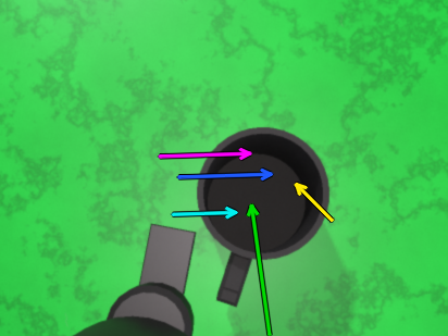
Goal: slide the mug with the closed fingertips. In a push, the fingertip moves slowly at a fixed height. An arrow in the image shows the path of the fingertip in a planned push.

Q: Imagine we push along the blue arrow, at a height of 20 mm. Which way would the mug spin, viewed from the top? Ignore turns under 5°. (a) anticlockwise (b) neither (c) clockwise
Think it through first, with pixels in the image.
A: The push goes from [179, 177] to [270, 174].
In the image, it goes mostly right.
The center of mass is at [255, 209].
The push's line passes above the center of mass.
Pushing right, above the center of mass, turns it clockwise.
Answer: c
